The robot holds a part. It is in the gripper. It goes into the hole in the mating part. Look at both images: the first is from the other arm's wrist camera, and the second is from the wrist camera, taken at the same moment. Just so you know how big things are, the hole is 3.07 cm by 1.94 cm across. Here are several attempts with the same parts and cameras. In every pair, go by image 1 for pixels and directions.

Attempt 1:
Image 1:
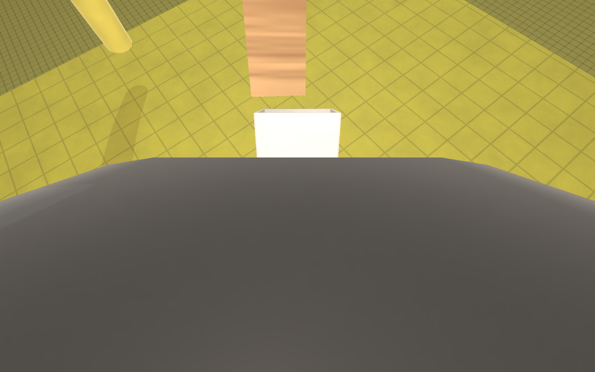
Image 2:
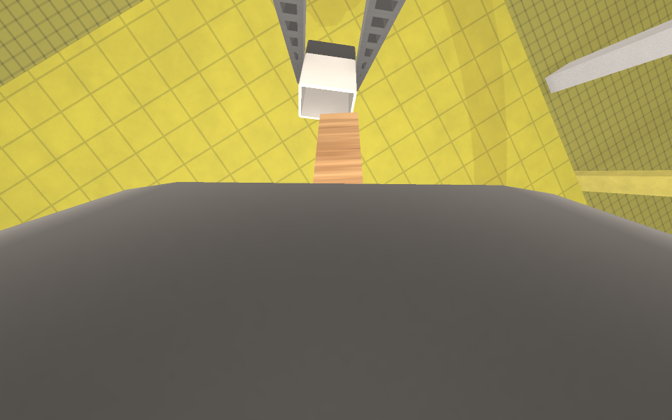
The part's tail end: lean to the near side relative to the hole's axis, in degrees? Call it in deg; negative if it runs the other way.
5
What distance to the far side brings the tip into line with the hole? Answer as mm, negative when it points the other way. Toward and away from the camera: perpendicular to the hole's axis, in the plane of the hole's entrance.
-7
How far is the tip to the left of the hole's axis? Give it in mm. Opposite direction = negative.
9
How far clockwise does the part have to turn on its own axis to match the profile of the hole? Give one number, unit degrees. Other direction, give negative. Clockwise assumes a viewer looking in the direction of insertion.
11
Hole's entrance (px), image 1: [297, 110]
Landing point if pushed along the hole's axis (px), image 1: [277, 109]
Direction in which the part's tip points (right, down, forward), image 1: [0.01, 0.89, 0.46]

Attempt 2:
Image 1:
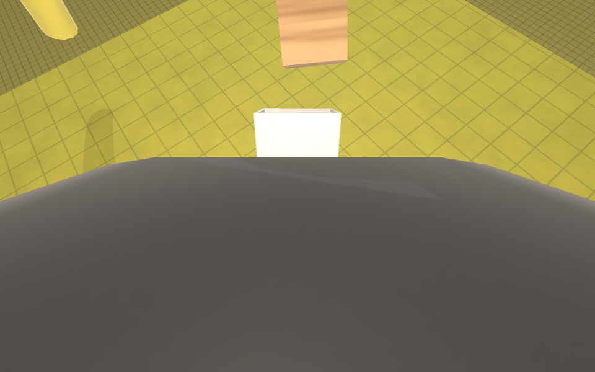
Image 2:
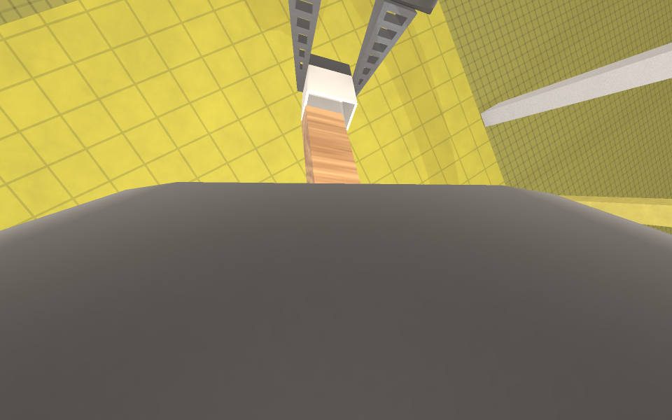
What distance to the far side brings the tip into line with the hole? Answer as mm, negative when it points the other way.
5
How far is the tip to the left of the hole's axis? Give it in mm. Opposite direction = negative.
-6
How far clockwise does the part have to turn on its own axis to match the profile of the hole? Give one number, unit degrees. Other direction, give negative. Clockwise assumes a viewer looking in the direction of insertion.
-3
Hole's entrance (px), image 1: [297, 110]
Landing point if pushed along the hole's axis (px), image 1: [313, 111]
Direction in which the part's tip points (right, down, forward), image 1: [0.08, 0.92, 0.39]

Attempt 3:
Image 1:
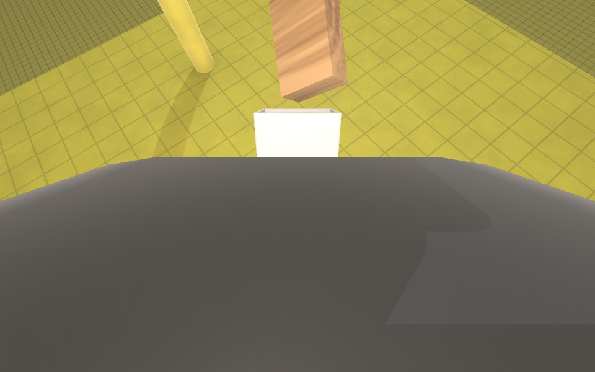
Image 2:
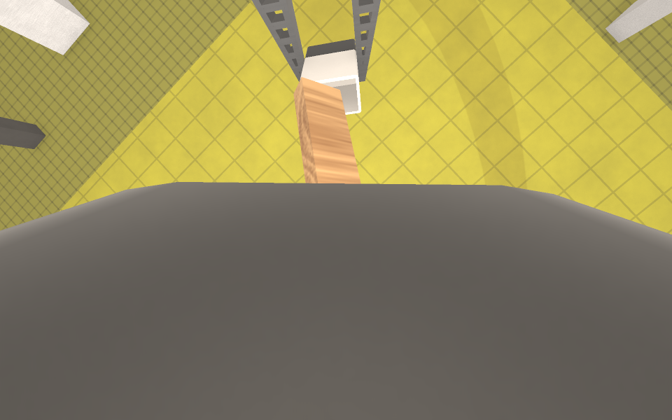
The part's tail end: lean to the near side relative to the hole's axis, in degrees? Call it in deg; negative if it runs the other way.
-19
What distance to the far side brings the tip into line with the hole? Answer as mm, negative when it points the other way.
9
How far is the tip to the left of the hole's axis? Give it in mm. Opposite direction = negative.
-6
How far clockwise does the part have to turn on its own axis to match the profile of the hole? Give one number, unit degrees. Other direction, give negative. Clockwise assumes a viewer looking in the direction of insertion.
-37
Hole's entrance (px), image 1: [297, 110]
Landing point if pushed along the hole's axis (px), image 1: [312, 112]
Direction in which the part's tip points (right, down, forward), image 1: [0.12, 0.99, 0.06]
